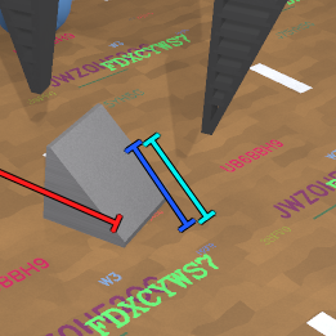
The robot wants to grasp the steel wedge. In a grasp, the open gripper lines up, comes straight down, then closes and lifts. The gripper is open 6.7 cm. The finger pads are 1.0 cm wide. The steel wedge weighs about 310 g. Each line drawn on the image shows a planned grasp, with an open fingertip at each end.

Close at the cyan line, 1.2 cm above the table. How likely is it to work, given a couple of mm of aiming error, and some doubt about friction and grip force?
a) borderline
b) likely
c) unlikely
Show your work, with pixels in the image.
Open fingertips: (151, 139) and (206, 217)
Way in: clear.
Between the pads: nothing. They close 0.5 cm to the side of it.
Answer: c
